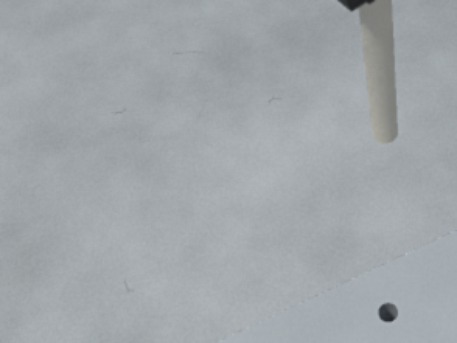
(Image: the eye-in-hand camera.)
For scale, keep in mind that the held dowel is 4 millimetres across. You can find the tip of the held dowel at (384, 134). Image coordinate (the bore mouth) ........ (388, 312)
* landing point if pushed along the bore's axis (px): (396, 306)
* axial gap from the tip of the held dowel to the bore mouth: 76.0 mm
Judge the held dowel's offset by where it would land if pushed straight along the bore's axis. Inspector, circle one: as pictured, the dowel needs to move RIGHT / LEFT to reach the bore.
Left
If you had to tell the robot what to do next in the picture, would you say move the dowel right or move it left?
I'd say move it left.
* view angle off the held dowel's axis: 36°
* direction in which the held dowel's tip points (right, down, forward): [0.06, 0.55, 0.83]
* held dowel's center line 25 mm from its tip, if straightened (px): (376, 14)
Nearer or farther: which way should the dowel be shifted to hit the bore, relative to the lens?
Nearer
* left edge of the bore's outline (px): (378, 313)
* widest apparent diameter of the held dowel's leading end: 26 px
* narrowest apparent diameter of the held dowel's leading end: 21 px
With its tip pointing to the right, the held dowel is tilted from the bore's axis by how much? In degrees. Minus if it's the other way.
0
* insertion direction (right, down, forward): [0.06, 0.55, 0.83]
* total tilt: 0°
